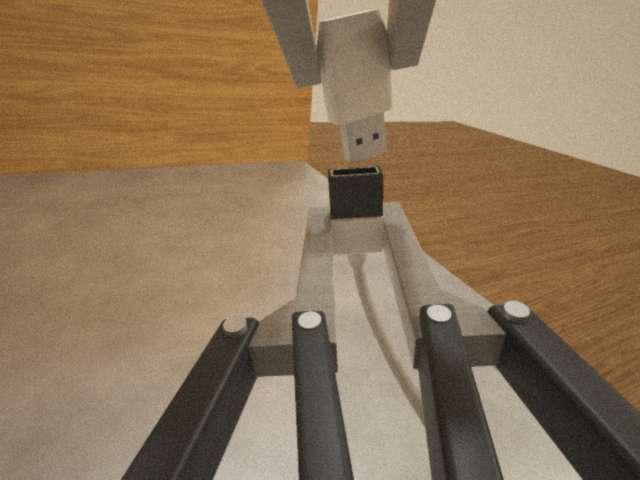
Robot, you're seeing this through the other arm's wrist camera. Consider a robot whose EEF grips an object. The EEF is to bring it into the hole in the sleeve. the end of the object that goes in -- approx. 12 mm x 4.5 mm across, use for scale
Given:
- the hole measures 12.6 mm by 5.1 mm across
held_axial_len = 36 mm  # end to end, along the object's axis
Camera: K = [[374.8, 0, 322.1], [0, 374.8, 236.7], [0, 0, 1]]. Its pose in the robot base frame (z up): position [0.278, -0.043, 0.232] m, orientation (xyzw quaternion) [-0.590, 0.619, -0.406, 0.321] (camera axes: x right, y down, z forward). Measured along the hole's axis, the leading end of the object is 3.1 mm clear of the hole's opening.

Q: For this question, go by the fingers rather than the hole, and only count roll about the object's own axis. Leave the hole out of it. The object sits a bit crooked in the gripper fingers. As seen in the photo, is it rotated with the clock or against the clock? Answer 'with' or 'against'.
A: against
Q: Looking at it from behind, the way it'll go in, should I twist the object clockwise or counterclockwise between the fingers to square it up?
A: clockwise
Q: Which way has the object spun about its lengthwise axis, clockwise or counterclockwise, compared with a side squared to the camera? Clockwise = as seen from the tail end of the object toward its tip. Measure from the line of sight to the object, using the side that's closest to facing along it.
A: Counterclockwise
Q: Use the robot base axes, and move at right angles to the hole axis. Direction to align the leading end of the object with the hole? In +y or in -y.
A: +y
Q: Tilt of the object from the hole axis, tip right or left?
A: Right
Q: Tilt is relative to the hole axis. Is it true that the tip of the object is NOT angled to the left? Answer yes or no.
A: yes
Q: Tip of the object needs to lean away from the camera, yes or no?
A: No
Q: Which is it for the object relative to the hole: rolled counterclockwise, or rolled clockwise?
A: Counterclockwise
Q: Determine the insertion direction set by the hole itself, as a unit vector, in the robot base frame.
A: [0.02, -0.15, -0.99]
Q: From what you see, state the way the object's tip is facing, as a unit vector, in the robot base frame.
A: [0.05, -0.26, -0.96]
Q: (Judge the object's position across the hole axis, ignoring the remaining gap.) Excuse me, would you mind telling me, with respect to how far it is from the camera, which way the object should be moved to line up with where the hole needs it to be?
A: Nearer the camera
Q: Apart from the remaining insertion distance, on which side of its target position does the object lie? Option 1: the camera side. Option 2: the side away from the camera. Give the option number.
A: 2
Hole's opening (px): [354, 171]
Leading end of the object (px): [366, 156]
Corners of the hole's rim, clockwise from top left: [332, 169], [375, 167], [377, 173], [333, 176]
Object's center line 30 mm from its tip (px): [352, 42]
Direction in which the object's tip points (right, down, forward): [0.17, 0.83, 0.53]
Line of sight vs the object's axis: 69°
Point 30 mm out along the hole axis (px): [351, 56]
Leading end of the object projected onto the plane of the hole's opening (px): [366, 166]
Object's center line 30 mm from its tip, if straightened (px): [364, 40]
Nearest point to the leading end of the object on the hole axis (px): [354, 160]
